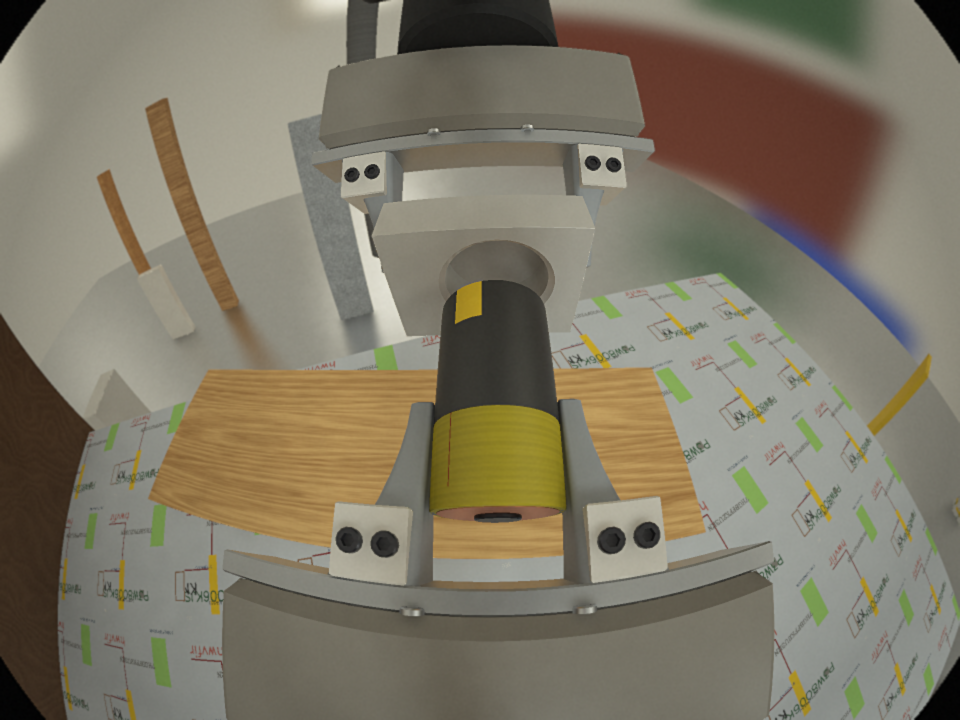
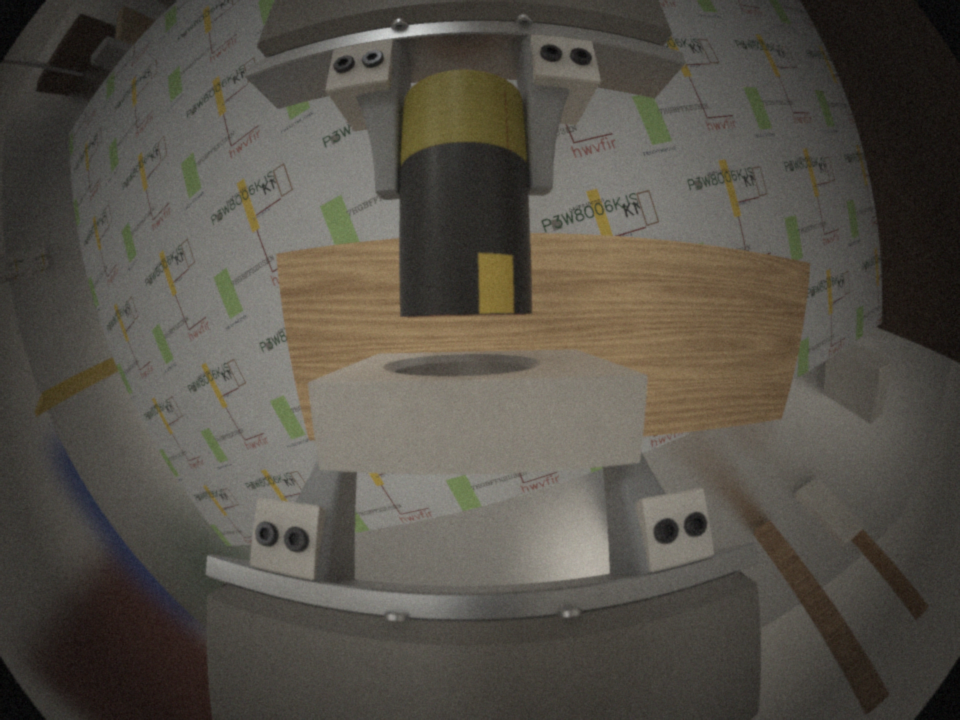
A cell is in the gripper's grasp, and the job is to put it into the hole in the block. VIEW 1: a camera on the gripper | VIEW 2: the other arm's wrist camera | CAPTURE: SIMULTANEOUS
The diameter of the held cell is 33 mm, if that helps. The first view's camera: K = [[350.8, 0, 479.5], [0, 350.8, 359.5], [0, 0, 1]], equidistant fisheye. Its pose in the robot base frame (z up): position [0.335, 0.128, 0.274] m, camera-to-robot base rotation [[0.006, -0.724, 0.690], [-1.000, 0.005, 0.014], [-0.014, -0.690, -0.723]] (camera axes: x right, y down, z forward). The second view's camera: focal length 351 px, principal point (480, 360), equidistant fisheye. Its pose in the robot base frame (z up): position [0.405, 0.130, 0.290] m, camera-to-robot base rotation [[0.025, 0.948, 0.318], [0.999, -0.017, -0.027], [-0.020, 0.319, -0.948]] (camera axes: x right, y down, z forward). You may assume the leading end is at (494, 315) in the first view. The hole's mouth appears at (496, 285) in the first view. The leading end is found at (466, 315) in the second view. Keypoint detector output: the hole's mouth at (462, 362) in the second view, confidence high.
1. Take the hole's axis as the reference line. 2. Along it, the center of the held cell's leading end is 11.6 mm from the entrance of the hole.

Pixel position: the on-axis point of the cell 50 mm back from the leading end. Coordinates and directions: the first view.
(497, 472)

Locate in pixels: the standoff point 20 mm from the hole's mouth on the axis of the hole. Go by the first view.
(498, 332)

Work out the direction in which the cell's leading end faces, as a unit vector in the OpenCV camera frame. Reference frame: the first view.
[0.00, -0.85, 0.53]

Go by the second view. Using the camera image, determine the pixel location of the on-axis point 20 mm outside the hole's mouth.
(460, 281)

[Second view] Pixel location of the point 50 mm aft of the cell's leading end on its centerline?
(463, 134)

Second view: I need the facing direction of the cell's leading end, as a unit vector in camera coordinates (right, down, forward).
[0.02, 0.99, 0.12]

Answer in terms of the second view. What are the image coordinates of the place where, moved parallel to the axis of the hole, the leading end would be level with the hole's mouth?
(467, 361)

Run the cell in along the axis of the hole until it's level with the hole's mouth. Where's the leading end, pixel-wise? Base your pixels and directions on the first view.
(493, 289)

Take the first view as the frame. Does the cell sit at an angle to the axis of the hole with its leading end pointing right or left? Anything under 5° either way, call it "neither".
neither

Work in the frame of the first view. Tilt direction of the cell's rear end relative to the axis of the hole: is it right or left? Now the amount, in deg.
0.0°

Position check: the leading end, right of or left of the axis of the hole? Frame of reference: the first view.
Left

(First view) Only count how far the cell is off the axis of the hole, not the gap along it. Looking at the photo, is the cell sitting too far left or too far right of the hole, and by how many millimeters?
Too far left, 1.3 mm

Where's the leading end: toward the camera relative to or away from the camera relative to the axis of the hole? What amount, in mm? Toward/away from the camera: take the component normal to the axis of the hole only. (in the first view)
Away, 1.9 mm

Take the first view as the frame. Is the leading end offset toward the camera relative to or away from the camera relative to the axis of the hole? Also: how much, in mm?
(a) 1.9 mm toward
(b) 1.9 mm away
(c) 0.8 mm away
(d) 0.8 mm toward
b
